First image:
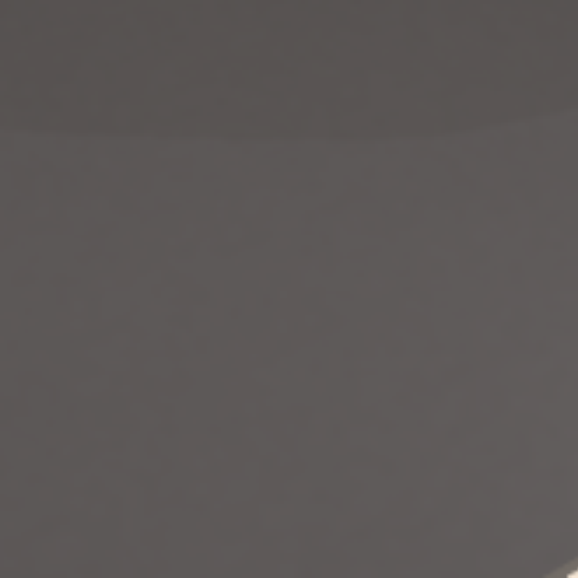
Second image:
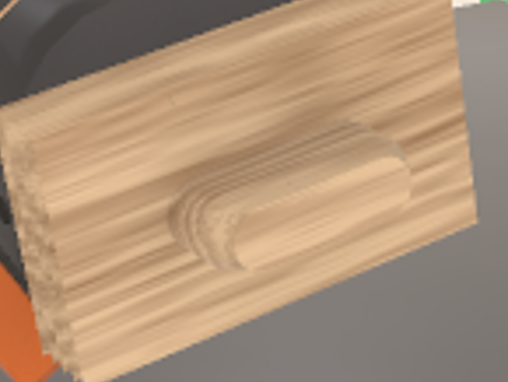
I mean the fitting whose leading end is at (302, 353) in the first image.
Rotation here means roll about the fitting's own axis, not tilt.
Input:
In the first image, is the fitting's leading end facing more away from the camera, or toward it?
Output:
Away
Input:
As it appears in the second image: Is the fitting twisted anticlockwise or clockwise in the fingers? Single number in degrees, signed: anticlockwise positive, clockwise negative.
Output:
-24.5
